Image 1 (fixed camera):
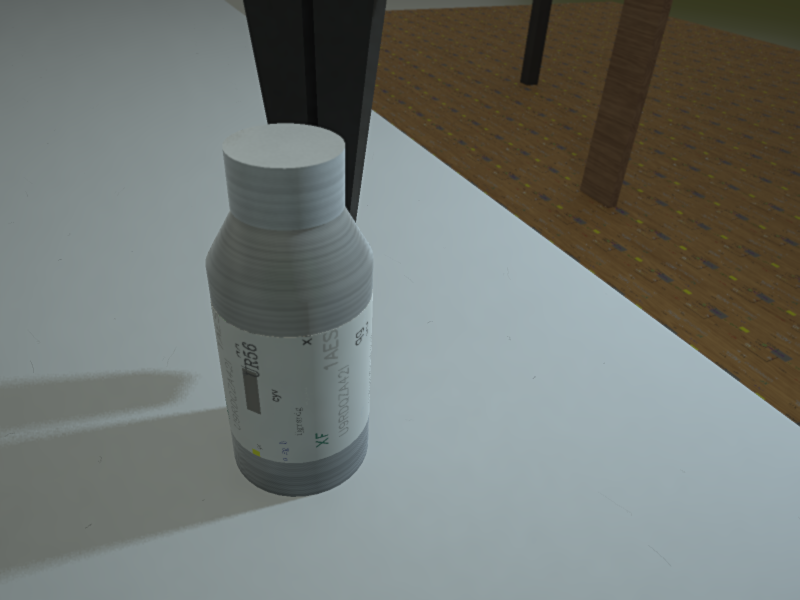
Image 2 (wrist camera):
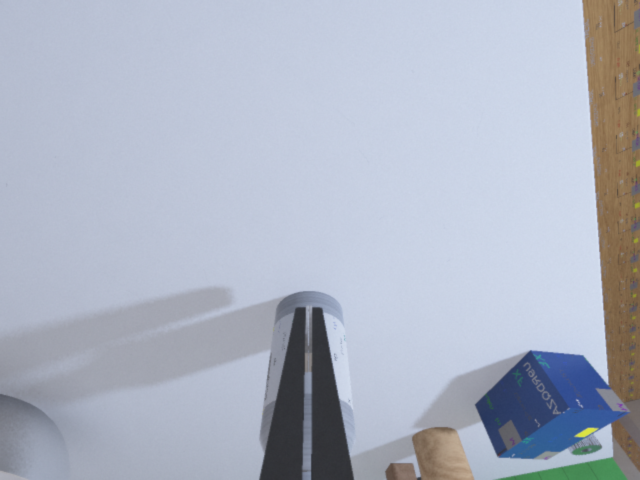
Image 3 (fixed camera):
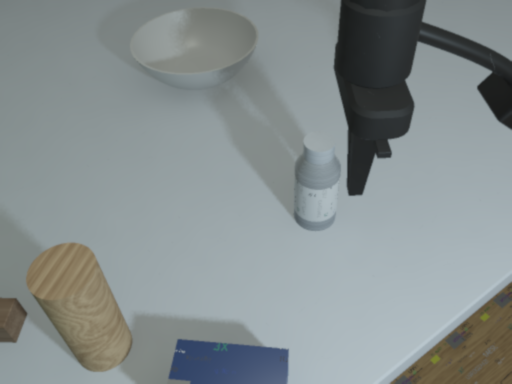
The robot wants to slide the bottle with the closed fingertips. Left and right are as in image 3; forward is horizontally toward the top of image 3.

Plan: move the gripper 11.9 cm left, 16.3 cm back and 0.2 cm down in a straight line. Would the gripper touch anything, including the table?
Yes.
